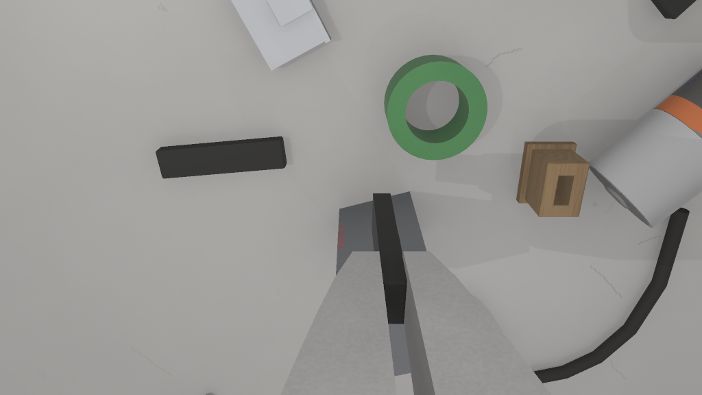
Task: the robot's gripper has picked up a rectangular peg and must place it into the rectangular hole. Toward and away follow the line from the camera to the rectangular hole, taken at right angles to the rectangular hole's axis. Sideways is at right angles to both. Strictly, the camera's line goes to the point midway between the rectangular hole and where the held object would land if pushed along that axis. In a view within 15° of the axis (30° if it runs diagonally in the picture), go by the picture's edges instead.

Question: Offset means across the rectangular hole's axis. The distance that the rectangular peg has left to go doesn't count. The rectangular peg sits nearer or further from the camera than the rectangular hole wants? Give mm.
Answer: Nearer, 42 mm.
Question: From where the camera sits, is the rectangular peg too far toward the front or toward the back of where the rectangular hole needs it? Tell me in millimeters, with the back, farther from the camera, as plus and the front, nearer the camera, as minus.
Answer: -42 mm
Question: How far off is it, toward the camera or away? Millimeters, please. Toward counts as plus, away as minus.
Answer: +42 mm
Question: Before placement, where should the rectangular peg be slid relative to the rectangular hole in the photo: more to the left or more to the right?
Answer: It should be slid more to the right.
